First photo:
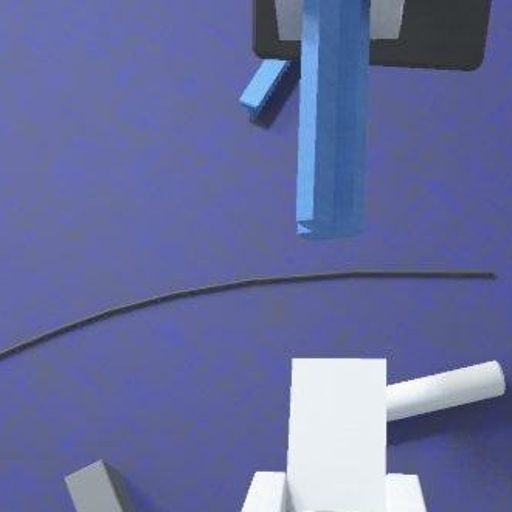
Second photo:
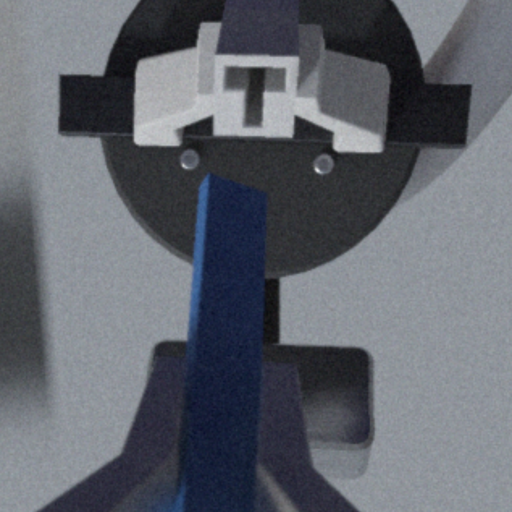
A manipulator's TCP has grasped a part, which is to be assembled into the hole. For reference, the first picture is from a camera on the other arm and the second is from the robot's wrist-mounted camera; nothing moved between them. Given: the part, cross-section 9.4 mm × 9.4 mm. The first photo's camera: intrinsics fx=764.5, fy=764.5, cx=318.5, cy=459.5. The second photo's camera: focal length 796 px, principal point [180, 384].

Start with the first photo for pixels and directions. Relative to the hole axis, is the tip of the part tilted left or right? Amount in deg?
0 degrees
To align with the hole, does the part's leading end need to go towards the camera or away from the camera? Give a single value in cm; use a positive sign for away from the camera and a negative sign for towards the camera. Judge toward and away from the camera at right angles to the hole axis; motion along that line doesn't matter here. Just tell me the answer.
0.71
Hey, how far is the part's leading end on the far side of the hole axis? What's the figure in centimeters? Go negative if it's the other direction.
-0.71
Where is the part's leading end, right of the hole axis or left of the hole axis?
left
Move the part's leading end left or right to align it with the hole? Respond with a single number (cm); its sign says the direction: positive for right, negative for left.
0.37
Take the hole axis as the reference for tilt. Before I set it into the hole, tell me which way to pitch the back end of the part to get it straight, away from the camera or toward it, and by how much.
Away from the camera by 20°
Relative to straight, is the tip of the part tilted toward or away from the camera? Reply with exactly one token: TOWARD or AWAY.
AWAY
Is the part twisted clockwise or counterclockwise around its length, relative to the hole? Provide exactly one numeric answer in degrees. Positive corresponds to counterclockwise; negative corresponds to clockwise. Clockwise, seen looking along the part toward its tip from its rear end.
-25
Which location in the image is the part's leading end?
[320, 232]
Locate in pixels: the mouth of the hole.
[340, 377]
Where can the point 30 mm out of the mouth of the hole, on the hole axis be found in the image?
[345, 205]
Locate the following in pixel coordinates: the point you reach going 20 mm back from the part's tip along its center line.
[324, 94]
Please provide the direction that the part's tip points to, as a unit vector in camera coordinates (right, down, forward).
[-0.03, 1.00, 0.04]
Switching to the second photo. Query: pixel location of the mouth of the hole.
[254, 97]
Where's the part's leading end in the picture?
[224, 198]
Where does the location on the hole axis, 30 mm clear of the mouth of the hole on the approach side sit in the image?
[246, 188]
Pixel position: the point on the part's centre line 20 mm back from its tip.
[217, 311]
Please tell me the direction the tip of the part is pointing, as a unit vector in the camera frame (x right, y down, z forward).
[0.08, -0.88, 0.46]
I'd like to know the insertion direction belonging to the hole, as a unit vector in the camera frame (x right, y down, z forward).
[0.11, -0.67, 0.73]
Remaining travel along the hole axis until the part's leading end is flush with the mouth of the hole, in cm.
2.00 cm
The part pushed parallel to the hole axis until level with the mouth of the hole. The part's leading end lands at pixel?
[232, 139]
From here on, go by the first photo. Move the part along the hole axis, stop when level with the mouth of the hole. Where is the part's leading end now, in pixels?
[315, 356]
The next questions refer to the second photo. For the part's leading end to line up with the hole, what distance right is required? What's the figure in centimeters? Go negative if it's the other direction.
0.28
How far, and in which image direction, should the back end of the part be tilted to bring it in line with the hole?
3° to the left
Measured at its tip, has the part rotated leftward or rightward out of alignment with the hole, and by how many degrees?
Leftward, 3°
